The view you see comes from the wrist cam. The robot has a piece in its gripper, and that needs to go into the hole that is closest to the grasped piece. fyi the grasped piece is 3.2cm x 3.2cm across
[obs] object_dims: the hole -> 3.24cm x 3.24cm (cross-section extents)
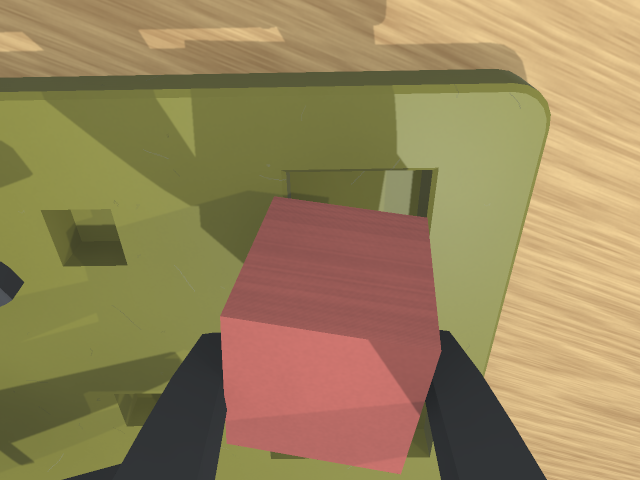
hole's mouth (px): [357, 234]
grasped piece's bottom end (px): [341, 267]
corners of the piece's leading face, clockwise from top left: [274, 196], [427, 217], [399, 329], [270, 309]
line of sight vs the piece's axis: 37.4°
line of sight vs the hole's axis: 33.4°
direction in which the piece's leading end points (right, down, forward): [0.13, -0.55, 0.82]
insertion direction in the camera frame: [0.00, -0.56, 0.83]
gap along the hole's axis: 0.009 m
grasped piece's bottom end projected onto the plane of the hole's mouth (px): [340, 245]
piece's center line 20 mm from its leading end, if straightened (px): [345, 331]
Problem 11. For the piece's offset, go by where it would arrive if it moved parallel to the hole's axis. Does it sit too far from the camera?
Yes.
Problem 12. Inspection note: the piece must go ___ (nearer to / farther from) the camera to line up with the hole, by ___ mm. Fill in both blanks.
Nearer to, 3 mm
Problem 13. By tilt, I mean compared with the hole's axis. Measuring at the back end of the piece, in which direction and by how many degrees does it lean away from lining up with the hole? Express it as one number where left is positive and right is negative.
+7.7°
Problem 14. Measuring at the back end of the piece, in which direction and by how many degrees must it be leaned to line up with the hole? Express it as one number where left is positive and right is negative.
-7.7°
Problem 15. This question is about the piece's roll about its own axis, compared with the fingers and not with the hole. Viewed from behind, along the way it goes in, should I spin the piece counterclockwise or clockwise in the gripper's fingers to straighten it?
counterclockwise
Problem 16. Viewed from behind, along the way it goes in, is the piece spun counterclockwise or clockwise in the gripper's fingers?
clockwise
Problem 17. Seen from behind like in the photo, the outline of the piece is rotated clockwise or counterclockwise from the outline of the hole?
clockwise
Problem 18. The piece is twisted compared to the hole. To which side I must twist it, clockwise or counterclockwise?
Counterclockwise
